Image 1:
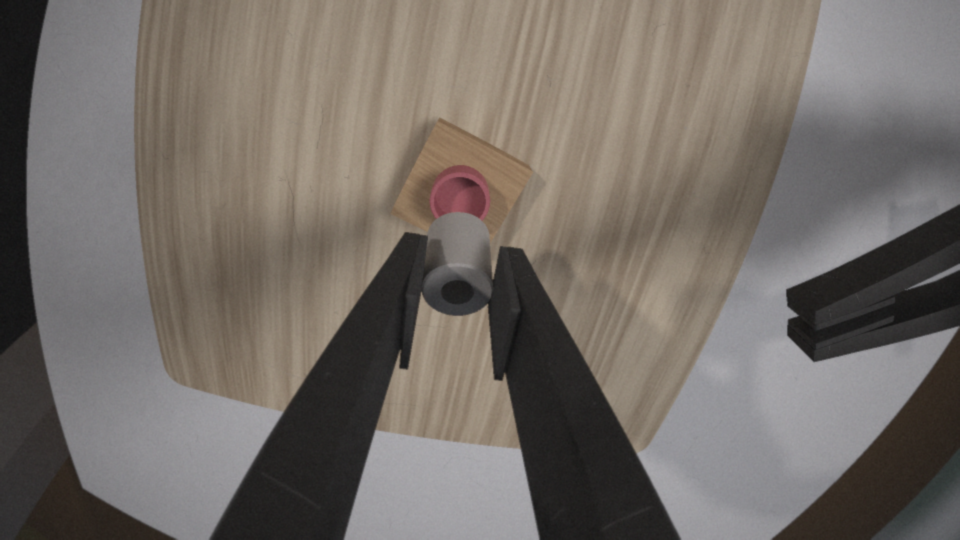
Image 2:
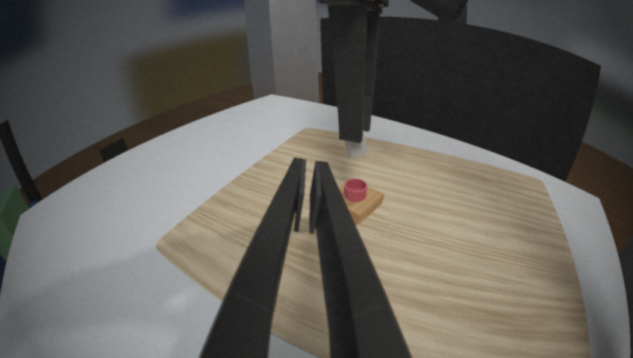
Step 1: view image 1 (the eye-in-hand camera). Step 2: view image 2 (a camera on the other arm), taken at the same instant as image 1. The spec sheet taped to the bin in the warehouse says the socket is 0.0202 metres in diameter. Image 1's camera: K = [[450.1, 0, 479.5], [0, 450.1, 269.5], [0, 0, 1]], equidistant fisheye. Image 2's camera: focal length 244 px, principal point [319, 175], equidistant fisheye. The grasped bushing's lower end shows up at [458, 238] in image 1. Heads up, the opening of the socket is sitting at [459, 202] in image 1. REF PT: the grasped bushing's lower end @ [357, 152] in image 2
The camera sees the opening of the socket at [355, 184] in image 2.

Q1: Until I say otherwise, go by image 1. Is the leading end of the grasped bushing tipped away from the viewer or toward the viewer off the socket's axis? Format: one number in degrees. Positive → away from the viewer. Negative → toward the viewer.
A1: -14

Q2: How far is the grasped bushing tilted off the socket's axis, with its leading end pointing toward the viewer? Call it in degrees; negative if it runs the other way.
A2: +14

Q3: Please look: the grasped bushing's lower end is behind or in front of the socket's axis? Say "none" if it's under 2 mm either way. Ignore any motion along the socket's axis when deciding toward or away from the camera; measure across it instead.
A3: none
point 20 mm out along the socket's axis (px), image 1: [459, 219]
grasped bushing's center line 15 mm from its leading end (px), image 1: [457, 269]
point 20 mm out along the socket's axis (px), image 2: [356, 167]
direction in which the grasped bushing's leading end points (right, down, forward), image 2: [0.27, 0.84, 0.47]
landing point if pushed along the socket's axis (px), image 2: [355, 184]
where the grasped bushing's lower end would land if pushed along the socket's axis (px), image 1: [459, 202]
